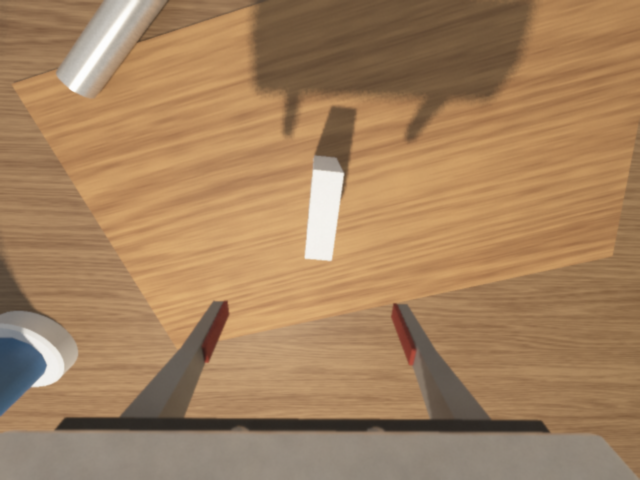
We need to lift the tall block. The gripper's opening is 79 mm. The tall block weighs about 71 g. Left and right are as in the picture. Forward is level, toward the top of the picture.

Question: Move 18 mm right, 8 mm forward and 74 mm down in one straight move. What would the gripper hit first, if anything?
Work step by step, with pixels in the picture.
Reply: Path of the gripper's tip: (311, 308) to (337, 234)
Height above the table: 132 mm to 59 mm
Nothing is in the way.
Answer: Nothing

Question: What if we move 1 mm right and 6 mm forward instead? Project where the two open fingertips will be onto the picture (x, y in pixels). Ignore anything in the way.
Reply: (229, 297) and (395, 300)

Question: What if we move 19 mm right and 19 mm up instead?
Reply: (262, 334) and (447, 337)
